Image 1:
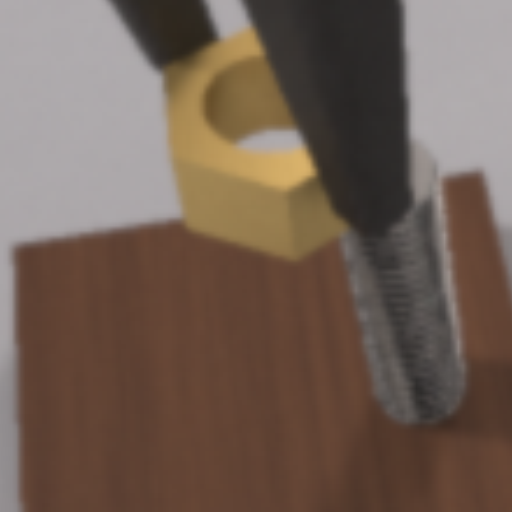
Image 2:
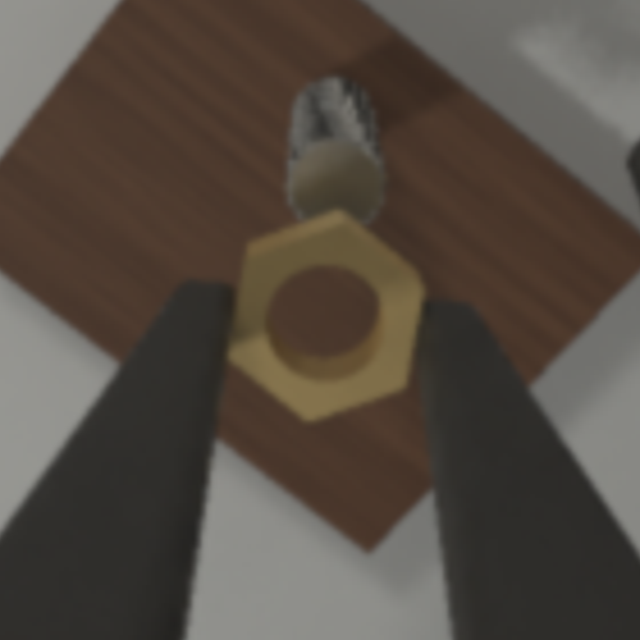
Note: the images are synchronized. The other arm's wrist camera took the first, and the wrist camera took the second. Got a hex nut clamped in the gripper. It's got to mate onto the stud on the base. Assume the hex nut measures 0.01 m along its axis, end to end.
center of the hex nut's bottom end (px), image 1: [283, 176]
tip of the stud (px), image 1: [382, 172]
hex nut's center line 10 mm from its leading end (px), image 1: [273, 103]
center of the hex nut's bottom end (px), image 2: [323, 303]
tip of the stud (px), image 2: [336, 187]
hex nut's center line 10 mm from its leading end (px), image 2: [325, 323]
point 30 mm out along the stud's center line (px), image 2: [340, 258]
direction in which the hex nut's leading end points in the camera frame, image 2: [0.08, -0.20, 0.98]
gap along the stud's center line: 9.3 mm
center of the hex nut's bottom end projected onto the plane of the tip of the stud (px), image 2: [323, 279]
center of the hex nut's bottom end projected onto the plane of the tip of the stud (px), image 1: [298, 232]

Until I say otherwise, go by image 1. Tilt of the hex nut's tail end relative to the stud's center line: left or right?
right

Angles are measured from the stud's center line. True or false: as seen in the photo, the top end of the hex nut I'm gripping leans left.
False

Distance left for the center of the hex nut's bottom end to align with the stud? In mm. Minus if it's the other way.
-9.9

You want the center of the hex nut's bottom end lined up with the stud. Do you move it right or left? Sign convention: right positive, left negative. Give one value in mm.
9.9

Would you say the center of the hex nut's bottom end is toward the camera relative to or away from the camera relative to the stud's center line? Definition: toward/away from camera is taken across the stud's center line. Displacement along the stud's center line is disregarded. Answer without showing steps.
toward

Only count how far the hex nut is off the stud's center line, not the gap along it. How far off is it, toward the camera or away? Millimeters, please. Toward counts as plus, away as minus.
+5.8 mm
